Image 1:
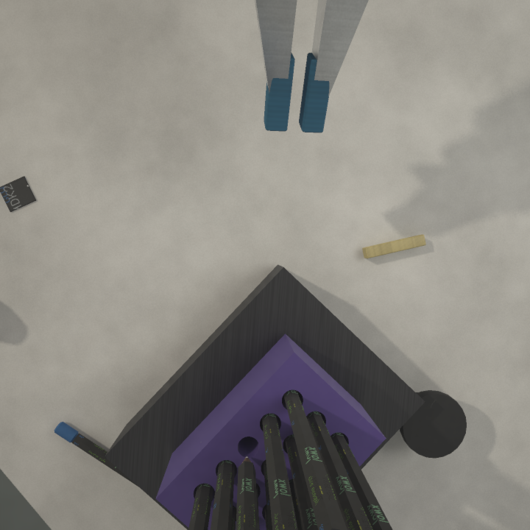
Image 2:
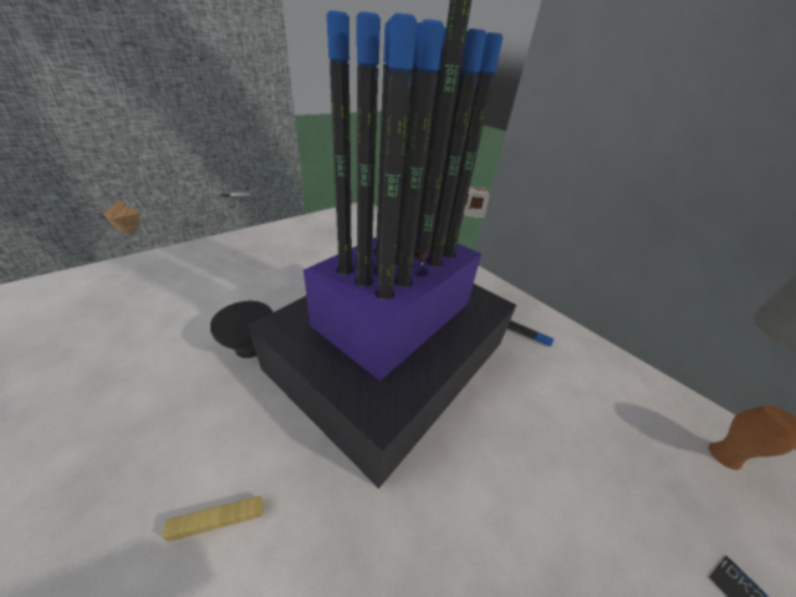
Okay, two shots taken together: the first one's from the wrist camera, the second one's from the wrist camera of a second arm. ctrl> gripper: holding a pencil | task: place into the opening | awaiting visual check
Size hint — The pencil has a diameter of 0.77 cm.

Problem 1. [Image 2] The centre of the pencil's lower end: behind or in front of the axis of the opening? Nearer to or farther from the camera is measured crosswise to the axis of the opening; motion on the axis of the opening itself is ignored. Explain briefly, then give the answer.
Image 2: leading end at (420, 265), opening at (419, 271)
Image 1: leading end at (246, 457), opening at (248, 447)
Let g be the gap along the axis, d the offset away from image 2's camera, and s the offset to the right in image 2
s ≈ 0.0 mm
In image 2 it looks 3.7 mm out along the axis: 0.84 g + 0.55 d = 3.7
In image 1 it looks 4.2 mm out along the axis: 0.44 g + 0.88 d - 0.18 s = 4.2
Solving: g = 1.9 mm, d = 3.8 mm
Answer: behind

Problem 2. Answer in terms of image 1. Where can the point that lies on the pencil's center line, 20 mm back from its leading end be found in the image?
(246, 482)

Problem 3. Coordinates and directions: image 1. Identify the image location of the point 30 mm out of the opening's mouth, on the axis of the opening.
(248, 484)

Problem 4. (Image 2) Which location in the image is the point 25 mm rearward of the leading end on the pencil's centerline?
(426, 225)

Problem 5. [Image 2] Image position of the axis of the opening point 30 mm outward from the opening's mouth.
(427, 222)

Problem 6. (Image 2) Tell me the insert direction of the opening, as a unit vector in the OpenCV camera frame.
[-0.08, 0.78, 0.63]

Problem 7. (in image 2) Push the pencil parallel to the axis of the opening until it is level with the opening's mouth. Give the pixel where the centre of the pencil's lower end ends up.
(420, 267)

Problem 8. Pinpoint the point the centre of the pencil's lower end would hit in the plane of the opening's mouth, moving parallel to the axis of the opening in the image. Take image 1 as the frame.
(246, 455)
